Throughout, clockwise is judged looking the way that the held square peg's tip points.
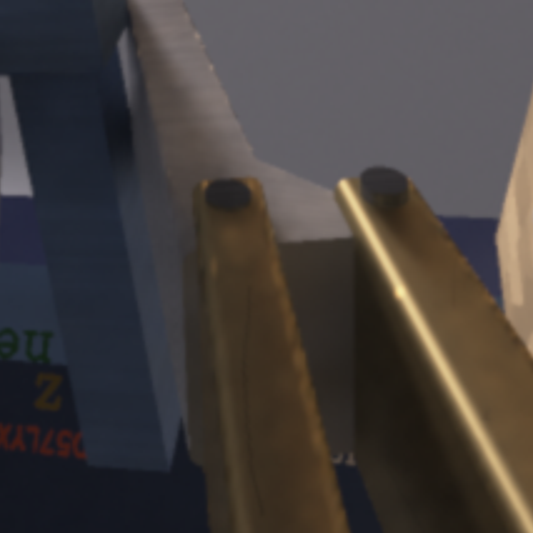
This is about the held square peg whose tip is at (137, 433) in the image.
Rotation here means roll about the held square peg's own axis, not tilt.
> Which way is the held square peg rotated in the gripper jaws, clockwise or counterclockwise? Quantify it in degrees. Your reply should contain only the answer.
18 degrees clockwise
